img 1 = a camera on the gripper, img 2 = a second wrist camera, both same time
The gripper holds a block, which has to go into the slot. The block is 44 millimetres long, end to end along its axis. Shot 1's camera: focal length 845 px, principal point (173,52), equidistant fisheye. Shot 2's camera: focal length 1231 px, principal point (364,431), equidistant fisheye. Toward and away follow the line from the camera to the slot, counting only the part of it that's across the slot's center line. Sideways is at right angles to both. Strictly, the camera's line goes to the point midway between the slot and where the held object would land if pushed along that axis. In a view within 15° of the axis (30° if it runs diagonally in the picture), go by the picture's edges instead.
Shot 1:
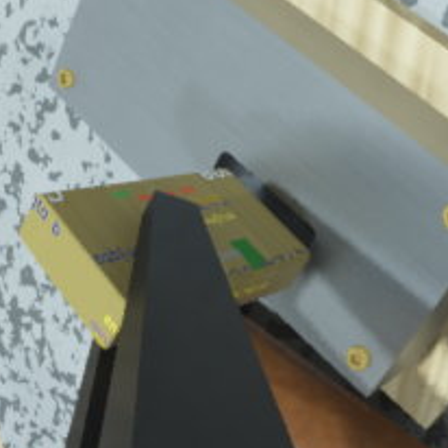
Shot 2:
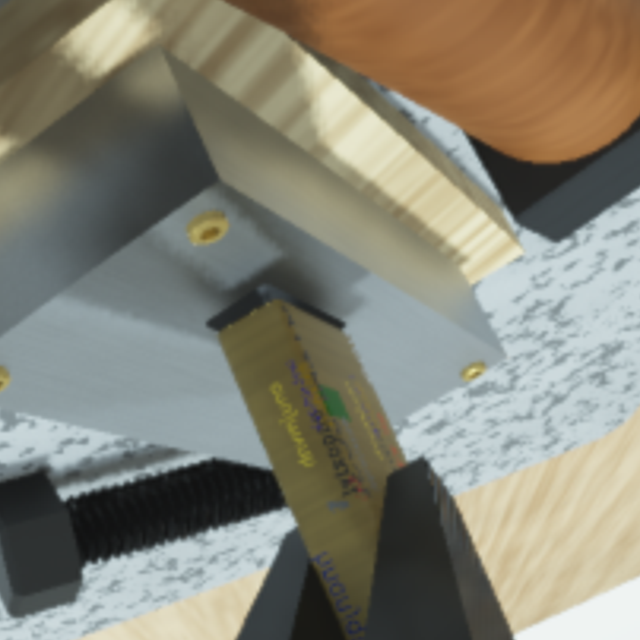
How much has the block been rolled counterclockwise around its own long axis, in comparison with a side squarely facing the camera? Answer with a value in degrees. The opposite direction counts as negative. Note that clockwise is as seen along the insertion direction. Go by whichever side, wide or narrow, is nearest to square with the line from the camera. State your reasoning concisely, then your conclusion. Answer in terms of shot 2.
Across its tip, its midline runs from (256,351) to (317,316)
Square to the camera, that would run from (252,349) to (319,319)
So it's rolled about 18° counterclockwise
=> 18
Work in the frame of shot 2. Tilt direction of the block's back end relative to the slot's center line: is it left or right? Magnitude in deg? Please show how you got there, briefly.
Tip at (286,334)
20 mm back along its center line: (347,472)
If it were straight, that would be at (348,470)
The difference has a component of 2.3 px left
At about 8.11 px/mm, that's 2.3 / 8.11 = 0.3 mm
Its back end leans asin(0.3 / 20) = 1° that way, so its tip points right
=> Left, 1°
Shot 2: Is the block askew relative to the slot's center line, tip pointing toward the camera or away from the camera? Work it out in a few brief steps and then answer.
If it were straight, the block would be seen about 67° from end-on
It's seen about 69° from end-on
Its back end leans 69 - 67 = 2° away from the camera, so its tip points toward the camera
=> Toward
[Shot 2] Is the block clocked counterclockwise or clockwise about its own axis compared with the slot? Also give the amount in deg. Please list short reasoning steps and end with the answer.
Across its tip, its midline runs from (256,351) to (317,316)
Matched to the slot, that would run from (256,352) to (316,316)
So it's rolled about 2° clockwise
=> Clockwise, 2°
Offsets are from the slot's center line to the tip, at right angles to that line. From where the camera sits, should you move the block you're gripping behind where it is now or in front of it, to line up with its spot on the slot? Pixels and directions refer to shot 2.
Behind
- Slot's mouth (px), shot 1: (257,209)
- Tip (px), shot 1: (255,227)
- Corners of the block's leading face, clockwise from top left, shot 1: (225,164), (313,254), (287,292), (203,202)
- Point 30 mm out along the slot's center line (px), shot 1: (144,242)
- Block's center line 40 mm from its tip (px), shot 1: (88,265)
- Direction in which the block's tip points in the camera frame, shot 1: [0.68, 0.01, 0.73]
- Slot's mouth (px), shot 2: (279,324)
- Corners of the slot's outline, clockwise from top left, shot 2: (200,324), (265,282), (350,324), (292,361)
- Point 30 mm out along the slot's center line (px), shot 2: (372,526)
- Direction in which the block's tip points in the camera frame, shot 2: [-0.40, -0.88, 0.26]
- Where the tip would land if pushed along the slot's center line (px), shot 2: (277,315)
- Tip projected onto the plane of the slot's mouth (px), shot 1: (265,224)
